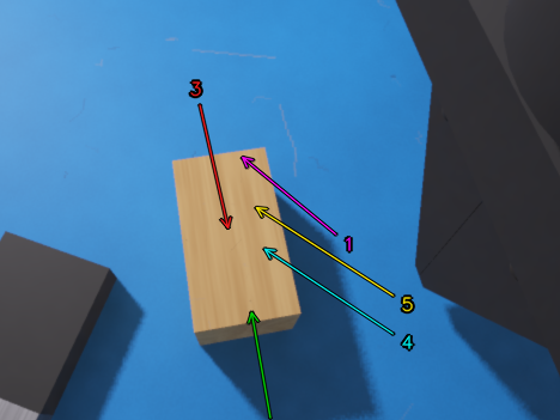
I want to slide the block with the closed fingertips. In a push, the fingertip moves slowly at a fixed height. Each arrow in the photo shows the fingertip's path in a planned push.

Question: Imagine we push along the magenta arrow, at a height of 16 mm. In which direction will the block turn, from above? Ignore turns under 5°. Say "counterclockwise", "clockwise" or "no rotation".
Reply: counterclockwise
